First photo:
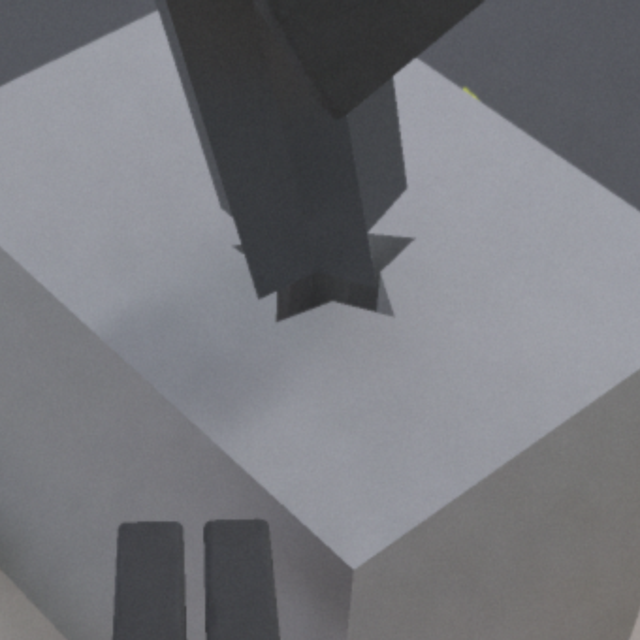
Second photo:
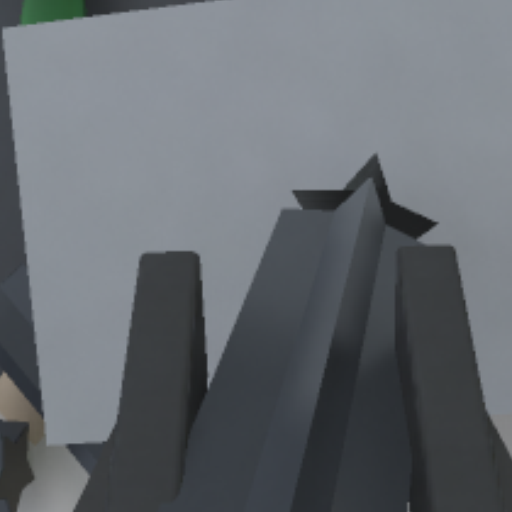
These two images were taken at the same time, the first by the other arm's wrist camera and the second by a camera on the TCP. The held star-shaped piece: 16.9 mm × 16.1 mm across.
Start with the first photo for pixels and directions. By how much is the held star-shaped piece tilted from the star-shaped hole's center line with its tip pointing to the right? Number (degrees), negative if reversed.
9
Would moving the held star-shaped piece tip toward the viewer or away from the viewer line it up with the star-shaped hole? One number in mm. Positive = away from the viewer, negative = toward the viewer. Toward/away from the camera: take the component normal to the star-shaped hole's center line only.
1.4
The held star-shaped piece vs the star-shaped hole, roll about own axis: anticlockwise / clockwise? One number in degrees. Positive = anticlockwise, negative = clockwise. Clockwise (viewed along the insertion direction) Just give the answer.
-4
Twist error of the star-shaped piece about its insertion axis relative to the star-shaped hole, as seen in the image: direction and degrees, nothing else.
clockwise 4°
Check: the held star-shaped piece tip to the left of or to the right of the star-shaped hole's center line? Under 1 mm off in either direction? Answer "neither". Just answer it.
Left
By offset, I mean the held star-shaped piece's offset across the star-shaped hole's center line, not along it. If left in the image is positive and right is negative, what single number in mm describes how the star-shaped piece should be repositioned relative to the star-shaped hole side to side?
-1.3 mm
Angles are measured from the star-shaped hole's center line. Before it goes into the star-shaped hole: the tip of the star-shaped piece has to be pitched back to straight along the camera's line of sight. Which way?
Toward the lens
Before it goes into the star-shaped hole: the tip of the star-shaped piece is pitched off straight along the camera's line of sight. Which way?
Away from the lens
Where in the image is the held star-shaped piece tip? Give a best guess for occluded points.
(314,226)
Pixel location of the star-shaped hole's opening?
(327,263)
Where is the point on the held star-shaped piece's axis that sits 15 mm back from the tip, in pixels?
(291,124)
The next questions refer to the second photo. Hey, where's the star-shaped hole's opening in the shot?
(359,231)
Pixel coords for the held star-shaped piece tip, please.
(351,250)
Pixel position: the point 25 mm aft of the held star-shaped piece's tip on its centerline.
(329,338)
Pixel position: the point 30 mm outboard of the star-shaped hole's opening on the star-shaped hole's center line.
(294,242)
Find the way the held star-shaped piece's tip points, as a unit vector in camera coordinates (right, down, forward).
[0.07, -0.34, 0.94]
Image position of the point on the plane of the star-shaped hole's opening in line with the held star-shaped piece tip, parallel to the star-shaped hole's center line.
(361,247)
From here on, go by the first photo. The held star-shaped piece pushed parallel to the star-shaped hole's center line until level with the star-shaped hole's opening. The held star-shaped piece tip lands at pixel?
(312,272)
